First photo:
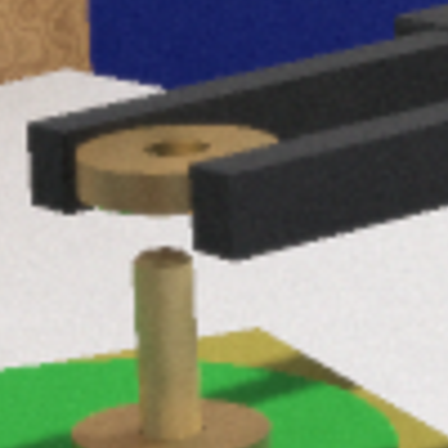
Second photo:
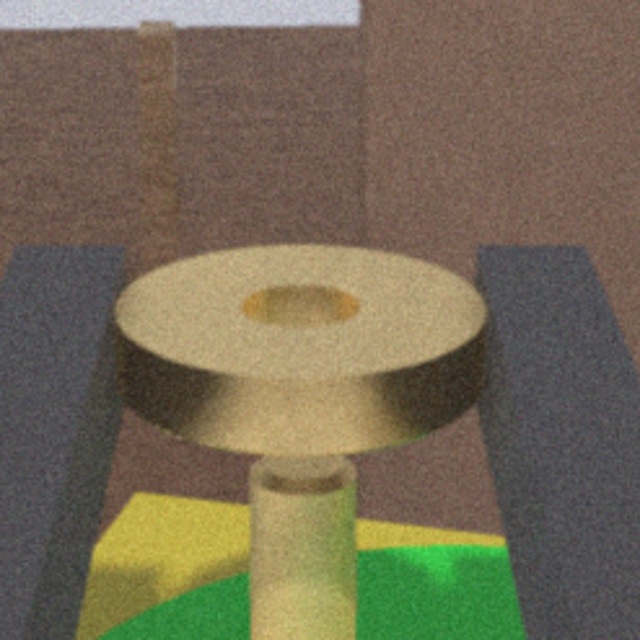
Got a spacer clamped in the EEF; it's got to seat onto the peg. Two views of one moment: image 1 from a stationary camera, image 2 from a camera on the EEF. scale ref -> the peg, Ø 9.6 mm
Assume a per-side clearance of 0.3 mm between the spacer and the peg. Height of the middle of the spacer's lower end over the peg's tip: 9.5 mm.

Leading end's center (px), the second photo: (300, 378)
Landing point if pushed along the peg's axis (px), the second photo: (300, 478)
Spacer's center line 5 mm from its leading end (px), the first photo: (176, 159)
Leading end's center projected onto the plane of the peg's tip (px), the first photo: (181, 249)
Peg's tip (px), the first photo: (162, 253)
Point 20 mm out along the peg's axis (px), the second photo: (303, 250)
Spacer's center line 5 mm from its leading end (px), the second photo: (300, 324)
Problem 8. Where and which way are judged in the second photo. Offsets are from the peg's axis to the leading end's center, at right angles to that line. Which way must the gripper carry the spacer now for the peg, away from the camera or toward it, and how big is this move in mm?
Away from the camera, 3.6 mm.
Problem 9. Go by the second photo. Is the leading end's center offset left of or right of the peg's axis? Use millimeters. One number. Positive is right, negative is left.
-0.2
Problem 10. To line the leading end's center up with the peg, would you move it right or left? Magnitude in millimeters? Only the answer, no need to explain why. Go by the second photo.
Right, 0.2 mm
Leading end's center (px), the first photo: (178, 190)
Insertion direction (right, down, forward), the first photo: [0.07, 0.95, 0.30]
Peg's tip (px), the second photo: (303, 461)
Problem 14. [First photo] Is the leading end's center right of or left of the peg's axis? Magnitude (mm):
Right, 3.0 mm
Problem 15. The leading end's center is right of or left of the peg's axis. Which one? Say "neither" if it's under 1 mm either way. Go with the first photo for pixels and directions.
Right
